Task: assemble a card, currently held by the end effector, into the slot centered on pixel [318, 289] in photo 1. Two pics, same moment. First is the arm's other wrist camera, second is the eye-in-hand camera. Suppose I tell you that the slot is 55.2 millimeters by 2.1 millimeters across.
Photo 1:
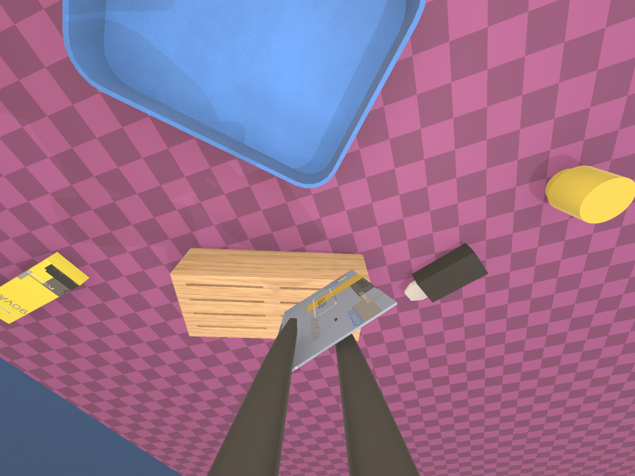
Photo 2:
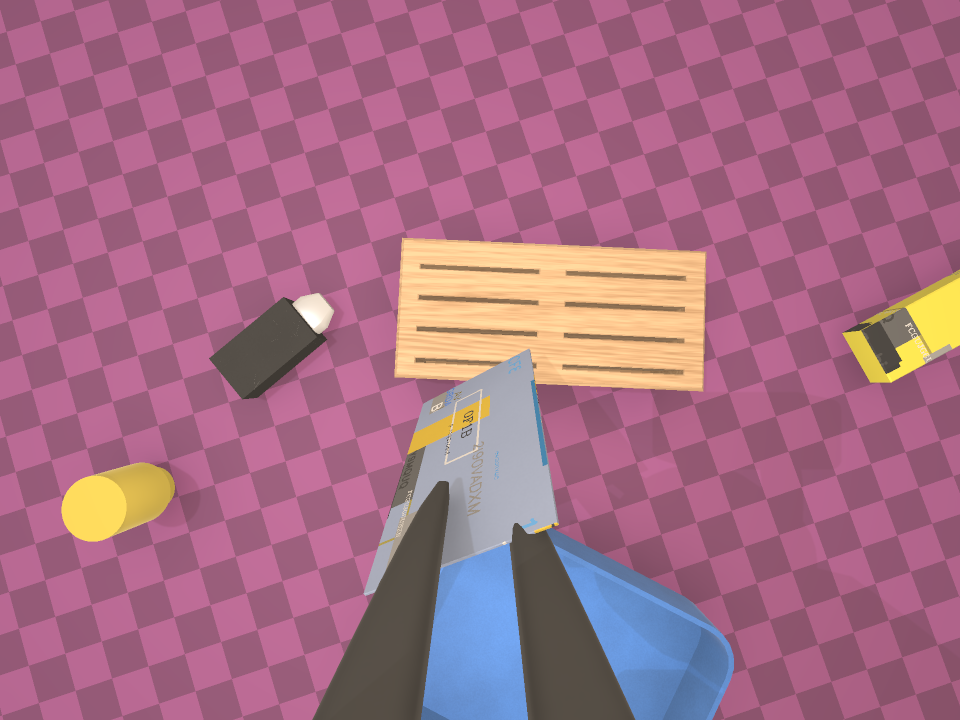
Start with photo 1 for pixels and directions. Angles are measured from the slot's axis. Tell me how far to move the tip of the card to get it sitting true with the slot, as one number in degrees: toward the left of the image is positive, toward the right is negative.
-3°
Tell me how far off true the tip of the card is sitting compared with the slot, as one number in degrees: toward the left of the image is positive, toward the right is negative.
3°
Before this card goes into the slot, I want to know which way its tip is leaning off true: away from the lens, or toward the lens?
Away from the lens
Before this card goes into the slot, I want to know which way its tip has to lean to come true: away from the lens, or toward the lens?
Toward the lens
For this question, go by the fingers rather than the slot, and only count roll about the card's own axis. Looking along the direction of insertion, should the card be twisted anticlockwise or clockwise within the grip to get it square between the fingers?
clockwise
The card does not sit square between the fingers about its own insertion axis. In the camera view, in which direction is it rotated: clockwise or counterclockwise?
Counterclockwise
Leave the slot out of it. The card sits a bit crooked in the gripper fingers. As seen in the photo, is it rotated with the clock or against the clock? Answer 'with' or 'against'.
against
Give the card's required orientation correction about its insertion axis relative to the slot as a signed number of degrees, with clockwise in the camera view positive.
34°
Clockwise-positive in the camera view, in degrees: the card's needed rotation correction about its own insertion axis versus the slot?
34°
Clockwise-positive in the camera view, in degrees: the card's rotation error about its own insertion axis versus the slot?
-34°
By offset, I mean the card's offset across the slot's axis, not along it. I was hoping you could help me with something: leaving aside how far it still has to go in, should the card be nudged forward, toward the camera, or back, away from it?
back
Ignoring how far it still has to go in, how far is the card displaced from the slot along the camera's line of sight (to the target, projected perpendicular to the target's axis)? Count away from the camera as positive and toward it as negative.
-6.8 mm
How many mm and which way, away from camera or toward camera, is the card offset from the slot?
6.8 mm toward the camera.
